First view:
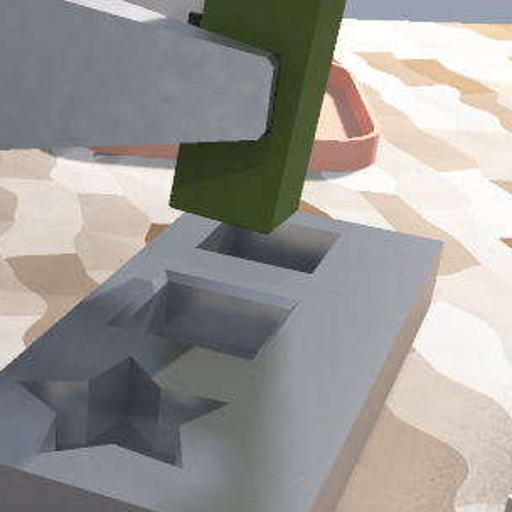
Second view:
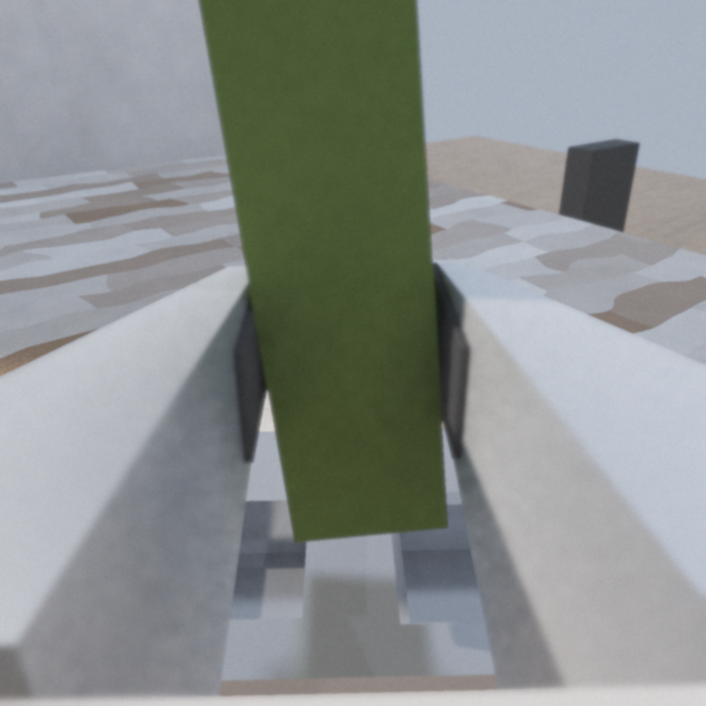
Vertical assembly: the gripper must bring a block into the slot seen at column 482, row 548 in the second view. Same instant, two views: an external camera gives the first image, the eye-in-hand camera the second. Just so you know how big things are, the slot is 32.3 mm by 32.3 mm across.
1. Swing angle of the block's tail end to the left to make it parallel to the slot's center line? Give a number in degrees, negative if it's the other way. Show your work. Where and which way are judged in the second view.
Lower end at (368, 492)
50 mm back along its center line: (337, 228)
If it were straight, that would be at (369, 231)
The difference has a component of 33.8 px to the left
At about 6.44 px/mm, that's 33.8 / 6.44 = 5.2 mm
Its tail end leans asin(5.2 / 50) = 6° that way, so its lower end points to the right
Answer: -6
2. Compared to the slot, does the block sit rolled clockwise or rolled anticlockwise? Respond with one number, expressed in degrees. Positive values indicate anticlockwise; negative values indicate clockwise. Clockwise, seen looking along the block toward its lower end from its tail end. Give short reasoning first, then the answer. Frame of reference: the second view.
Across its lower end, its midline runs from (302, 498) to (434, 485)
Matched to the slot, that would run from (302, 498) to (434, 485)
So it's rolled about 0°
Answer: 0
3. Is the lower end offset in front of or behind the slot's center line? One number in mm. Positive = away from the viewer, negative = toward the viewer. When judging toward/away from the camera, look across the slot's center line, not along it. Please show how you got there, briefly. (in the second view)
The second view: lower end at (368, 492), slot at (482, 548)
The first view: lower end at (234, 210), slot at (207, 312)
Let g be the gap along the axis, d the offset away from the second view's camera, and s the offset to the right in the second view
s ≈ -22.5 mm
In the second view it looks 6.7 mm out along the axis: 0.73 g + 0.68 d + 0.07 s = 6.7
In the first view it looks 25.8 mm out along the axis: 0.9 g - 0.19 d - 0.38 s = 25.8
Solving: g = 17.7 mm, d = -6.9 mm
Answer: -6.9
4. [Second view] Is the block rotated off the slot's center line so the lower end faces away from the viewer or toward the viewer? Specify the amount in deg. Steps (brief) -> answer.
If it were straight, the block would be seen about 51° from end-on
It's seen about 54° from end-on
Its tail end leans 54 - 51 = 3° away from the viewer, so its lower end points toward the viewer
Answer: 3° toward
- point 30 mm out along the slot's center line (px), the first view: (220, 192)
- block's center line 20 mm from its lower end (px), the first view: (250, 130)
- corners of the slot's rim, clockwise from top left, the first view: (118, 322), (169, 273), (290, 302), (250, 355)
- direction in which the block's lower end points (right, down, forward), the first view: [-0.16, 0.88, 0.44]
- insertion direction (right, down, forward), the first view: [-0.07, 0.86, 0.51]
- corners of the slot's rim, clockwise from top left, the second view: (396, 498), (540, 495), (588, 611), (410, 615)
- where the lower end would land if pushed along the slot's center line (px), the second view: (368, 562)
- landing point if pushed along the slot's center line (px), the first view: (226, 275)
